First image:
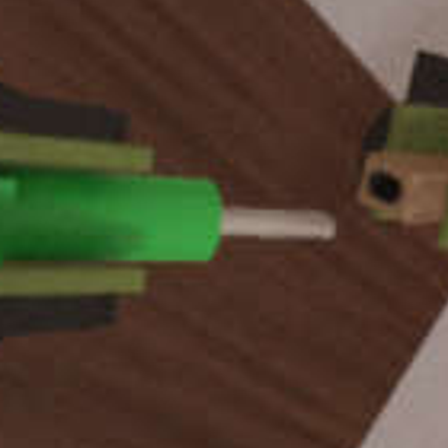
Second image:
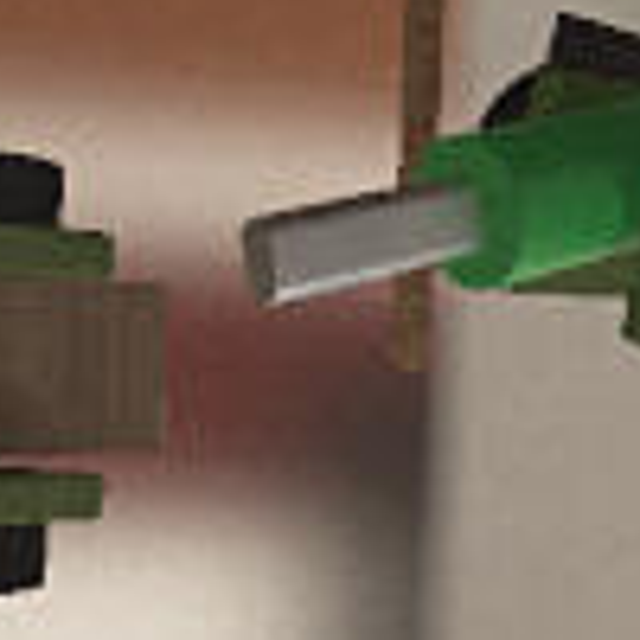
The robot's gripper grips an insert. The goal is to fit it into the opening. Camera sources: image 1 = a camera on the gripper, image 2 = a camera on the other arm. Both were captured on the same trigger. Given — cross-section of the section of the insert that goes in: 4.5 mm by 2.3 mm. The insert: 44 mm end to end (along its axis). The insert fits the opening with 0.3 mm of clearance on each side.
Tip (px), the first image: (325, 224)
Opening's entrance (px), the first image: (384, 187)
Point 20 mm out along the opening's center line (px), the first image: (227, 185)
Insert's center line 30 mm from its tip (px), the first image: (17, 213)
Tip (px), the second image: (259, 262)
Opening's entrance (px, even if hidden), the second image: (133, 364)
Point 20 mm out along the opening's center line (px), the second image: (444, 360)
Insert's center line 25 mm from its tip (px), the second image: (609, 179)
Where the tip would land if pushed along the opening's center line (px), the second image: (216, 260)
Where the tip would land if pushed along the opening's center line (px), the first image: (342, 224)
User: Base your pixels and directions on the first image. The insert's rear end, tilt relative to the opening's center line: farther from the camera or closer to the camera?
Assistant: Farther
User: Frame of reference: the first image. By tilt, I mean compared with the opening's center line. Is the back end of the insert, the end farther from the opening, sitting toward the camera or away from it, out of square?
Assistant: Away from it
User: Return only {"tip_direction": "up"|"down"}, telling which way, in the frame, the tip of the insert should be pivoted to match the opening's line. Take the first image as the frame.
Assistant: {"tip_direction": "up"}
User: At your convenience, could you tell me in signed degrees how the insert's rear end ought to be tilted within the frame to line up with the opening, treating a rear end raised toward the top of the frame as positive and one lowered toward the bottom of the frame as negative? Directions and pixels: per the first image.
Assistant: -3°
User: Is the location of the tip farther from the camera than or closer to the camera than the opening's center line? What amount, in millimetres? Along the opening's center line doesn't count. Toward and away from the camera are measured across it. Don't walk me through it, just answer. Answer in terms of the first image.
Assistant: Farther, 6.7 mm
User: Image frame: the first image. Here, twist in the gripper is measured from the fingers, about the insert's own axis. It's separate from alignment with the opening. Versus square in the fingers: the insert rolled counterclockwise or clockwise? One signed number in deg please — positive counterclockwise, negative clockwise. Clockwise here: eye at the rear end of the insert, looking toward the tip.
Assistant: -14
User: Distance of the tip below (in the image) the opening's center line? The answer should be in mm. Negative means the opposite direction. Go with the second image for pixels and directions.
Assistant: -5.1
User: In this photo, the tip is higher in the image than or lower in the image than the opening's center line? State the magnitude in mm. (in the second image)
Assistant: Higher, 5.1 mm
